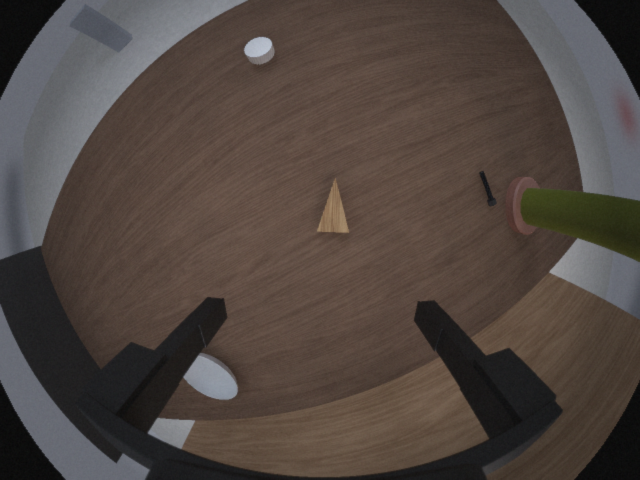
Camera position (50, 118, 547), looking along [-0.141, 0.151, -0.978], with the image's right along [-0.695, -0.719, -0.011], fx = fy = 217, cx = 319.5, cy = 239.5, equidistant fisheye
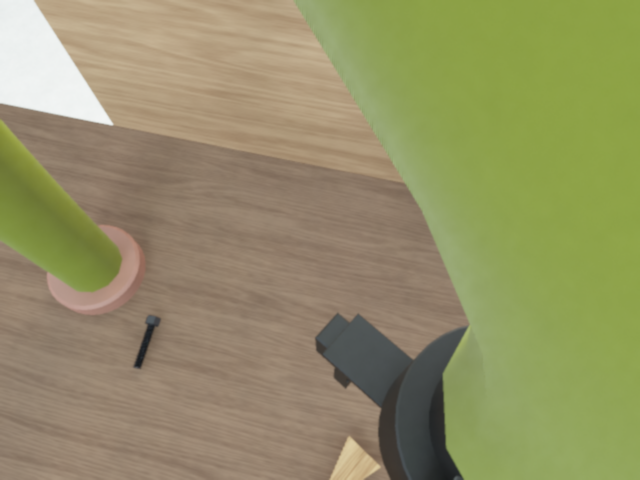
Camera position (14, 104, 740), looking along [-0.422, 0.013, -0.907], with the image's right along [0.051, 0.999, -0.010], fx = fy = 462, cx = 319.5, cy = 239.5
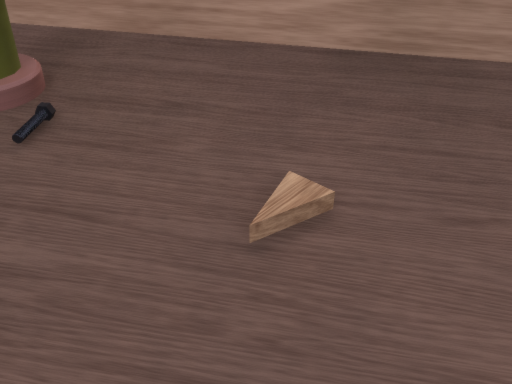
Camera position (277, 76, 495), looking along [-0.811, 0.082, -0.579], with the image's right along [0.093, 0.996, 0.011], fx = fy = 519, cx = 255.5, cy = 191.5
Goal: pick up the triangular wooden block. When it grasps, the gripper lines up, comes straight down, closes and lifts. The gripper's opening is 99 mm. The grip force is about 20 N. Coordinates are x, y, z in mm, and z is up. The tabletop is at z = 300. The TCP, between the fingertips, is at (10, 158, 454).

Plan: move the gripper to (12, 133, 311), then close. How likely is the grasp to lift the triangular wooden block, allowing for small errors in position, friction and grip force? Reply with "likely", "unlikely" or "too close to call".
too close to call

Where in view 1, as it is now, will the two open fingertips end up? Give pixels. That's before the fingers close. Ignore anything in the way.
(292, 228) and (380, 230)

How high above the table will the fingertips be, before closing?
11 mm

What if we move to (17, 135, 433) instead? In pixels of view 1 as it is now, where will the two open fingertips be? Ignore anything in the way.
(254, 259) and (424, 261)

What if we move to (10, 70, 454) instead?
(353, 183) and (515, 200)

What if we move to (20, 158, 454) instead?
(212, 294) and (405, 299)

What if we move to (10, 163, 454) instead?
(220, 313) and (407, 317)

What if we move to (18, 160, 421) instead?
(235, 277) and (387, 280)

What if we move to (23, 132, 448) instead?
(241, 255) and (435, 257)

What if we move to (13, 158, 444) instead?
(228, 295) and (405, 298)

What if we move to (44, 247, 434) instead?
(152, 322) and (264, 343)
